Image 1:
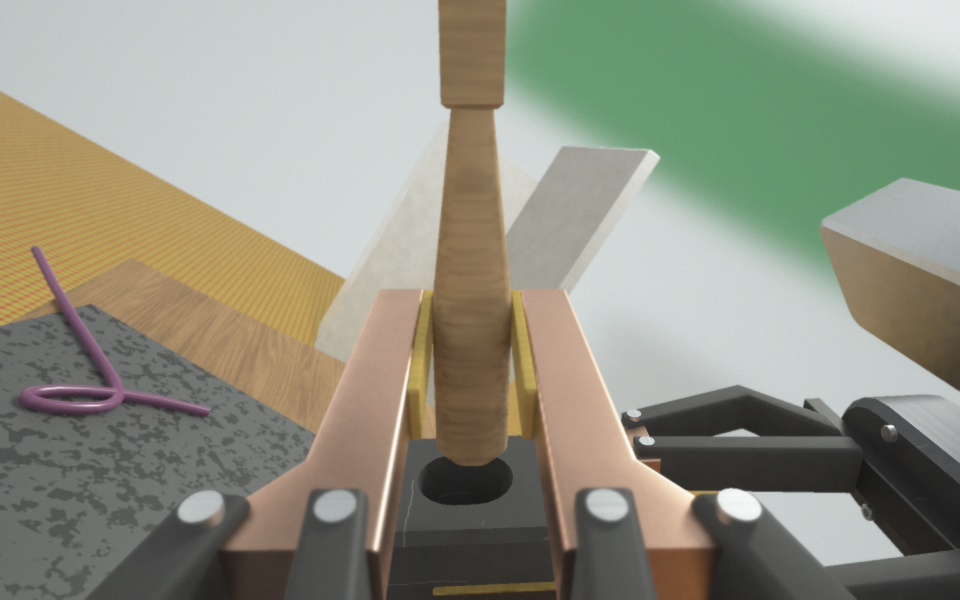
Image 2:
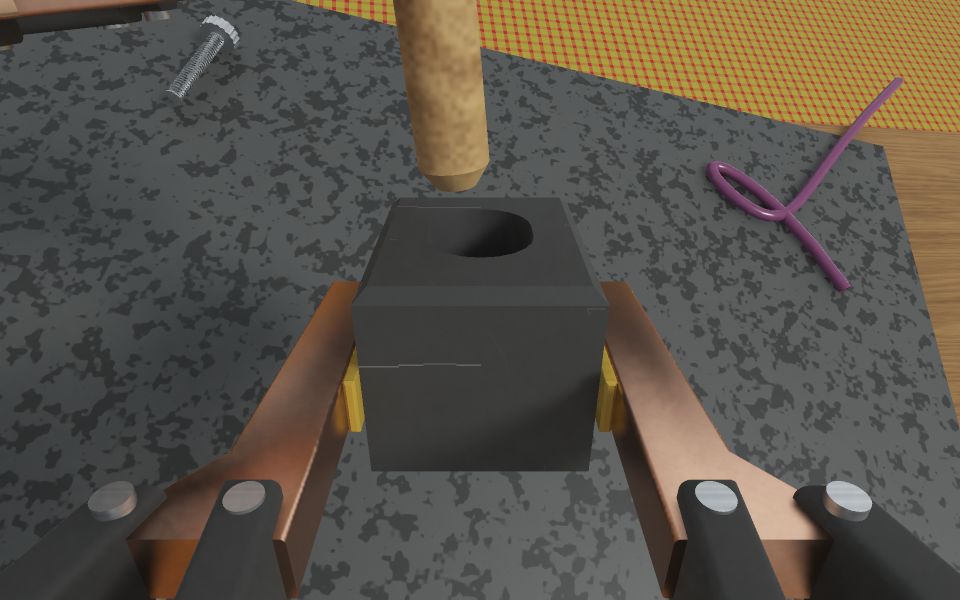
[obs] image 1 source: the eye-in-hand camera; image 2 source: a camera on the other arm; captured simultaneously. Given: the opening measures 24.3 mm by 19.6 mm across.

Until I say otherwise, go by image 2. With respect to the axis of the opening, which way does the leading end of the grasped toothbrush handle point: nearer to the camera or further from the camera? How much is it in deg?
2 degrees further
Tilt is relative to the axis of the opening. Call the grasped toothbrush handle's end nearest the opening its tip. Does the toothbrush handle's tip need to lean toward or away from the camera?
It needs to lean toward the camera.
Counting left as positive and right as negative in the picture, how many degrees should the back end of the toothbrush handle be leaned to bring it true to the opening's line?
-5°
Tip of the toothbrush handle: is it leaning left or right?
Right.
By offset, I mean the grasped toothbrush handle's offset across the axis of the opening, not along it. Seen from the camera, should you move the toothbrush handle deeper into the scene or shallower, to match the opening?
Deeper
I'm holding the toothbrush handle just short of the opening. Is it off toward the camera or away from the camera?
It's off toward the camera.
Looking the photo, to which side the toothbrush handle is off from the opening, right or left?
Left
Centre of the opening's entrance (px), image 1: (465, 477)
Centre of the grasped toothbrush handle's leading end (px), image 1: (471, 455)
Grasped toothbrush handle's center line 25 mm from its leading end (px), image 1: (471, 368)
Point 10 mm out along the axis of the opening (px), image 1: (463, 445)
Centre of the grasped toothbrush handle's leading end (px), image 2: (456, 181)
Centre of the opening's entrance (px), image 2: (480, 231)
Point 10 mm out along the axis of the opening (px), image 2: (480, 179)
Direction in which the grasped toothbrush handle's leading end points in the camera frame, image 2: [0.09, 0.85, 0.51]
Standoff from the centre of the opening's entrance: 10.2 mm
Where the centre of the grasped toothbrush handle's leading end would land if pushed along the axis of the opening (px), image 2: (457, 235)
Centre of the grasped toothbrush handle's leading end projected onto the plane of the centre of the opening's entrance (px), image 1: (473, 488)
